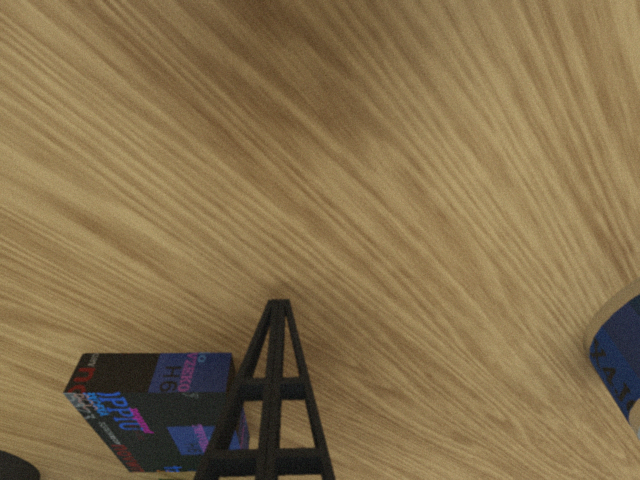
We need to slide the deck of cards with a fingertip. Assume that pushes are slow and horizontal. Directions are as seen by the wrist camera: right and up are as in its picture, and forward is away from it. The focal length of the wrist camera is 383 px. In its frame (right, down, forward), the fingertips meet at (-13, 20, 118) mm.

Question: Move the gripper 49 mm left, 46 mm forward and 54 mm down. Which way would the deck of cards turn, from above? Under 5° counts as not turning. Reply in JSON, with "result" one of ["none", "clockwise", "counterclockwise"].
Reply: {"result": "none"}

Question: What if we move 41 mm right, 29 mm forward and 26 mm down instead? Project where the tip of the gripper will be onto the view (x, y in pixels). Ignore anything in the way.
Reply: (394, 359)

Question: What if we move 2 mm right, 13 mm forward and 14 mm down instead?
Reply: (288, 338)

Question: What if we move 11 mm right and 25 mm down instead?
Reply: (314, 385)
